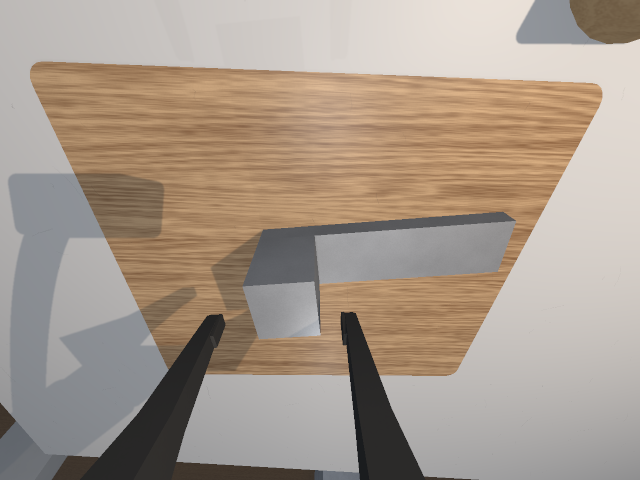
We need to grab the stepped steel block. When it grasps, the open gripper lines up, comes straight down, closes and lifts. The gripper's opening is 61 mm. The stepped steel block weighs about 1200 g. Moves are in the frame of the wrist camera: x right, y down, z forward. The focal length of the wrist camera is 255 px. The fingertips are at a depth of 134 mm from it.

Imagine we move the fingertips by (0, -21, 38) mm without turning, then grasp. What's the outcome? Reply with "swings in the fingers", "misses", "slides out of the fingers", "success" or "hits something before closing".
success
